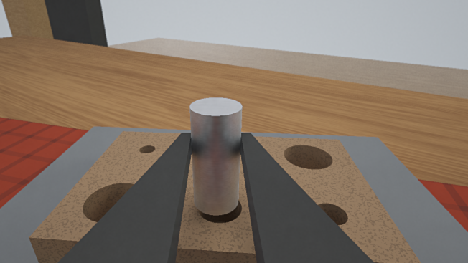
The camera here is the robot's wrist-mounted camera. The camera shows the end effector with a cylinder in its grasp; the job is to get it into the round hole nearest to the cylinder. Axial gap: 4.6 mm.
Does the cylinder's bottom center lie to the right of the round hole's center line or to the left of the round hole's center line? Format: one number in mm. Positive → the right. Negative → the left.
-2
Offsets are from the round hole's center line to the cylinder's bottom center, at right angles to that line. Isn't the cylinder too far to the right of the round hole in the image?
No
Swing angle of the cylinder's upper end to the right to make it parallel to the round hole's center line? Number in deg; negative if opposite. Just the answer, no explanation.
0
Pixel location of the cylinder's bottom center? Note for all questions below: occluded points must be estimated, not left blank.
[216, 199]
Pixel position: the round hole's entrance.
[219, 207]
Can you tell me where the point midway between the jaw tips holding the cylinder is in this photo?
[216, 139]
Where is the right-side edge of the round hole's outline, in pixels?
[241, 207]
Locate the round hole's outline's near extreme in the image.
[219, 223]
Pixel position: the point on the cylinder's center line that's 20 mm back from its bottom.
[216, 165]
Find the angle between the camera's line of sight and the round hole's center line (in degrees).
49
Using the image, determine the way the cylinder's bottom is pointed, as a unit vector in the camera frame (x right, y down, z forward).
[0.00, 0.91, 0.42]
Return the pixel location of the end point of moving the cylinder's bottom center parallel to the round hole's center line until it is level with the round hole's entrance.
[216, 207]
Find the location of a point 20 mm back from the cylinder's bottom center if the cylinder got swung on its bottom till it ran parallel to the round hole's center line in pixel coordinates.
[216, 165]
